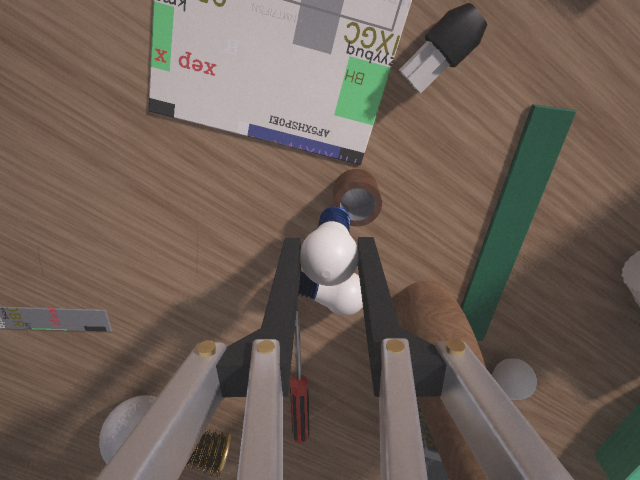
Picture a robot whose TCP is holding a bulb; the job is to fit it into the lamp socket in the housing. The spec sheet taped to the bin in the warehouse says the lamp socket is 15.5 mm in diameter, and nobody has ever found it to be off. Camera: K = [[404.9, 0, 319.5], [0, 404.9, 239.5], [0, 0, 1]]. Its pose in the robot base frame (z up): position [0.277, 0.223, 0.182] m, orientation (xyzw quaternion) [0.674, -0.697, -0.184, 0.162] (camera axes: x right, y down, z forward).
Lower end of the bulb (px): (335, 219)
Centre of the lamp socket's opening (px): (357, 204)
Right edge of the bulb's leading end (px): (350, 218)
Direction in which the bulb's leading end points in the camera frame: [0.11, -0.54, 0.83]
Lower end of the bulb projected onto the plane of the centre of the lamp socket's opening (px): (335, 218)

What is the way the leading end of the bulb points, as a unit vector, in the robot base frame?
[0.08, -0.09, -0.99]

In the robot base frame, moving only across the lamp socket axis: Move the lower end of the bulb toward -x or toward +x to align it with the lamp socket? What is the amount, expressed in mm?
+x, 6.2 mm

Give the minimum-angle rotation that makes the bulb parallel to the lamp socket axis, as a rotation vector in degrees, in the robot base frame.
[5, 5, 0]

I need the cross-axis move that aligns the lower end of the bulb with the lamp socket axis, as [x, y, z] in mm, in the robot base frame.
[6.2, -10.0, 0.0]

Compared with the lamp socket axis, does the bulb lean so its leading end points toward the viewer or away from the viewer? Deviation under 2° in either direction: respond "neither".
Toward

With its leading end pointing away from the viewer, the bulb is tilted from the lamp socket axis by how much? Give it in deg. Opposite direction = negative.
-4

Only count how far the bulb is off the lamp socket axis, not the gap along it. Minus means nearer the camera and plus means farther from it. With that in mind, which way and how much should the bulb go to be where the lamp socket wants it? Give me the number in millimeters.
-5.5 mm

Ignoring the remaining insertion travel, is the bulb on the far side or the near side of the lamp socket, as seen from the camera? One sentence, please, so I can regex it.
It is on the far side.

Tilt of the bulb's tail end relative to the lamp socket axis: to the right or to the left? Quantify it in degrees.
Left, 6°

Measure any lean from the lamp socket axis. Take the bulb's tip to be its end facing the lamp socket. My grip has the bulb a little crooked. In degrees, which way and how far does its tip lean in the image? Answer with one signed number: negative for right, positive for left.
-6°

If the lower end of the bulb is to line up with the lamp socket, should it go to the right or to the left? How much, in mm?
Right, 10.4 mm

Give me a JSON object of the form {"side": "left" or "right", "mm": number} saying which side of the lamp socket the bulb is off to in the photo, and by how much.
{"side": "left", "mm": 10.4}
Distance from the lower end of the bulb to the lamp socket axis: 11.8 mm
